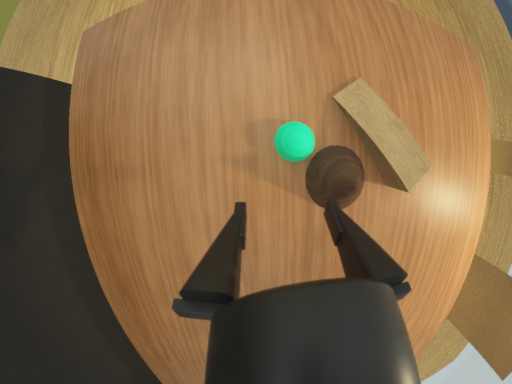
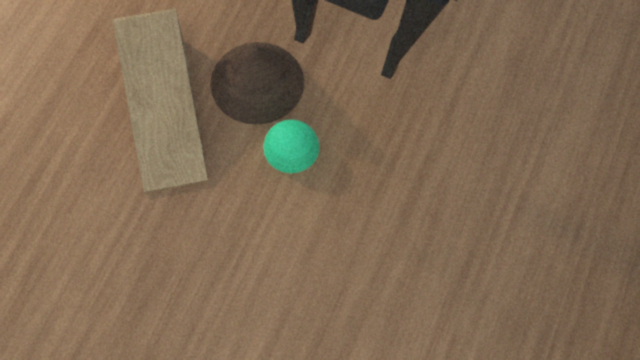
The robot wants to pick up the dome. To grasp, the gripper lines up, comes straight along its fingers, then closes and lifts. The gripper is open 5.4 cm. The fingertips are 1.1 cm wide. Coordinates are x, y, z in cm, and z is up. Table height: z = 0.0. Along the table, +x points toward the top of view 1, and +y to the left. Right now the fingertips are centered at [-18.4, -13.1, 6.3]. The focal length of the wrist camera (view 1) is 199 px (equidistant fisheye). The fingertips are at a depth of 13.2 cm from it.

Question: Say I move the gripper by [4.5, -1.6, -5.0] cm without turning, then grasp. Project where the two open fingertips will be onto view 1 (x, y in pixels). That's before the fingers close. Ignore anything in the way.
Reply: [267, 144] and [325, 144]

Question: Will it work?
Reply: No
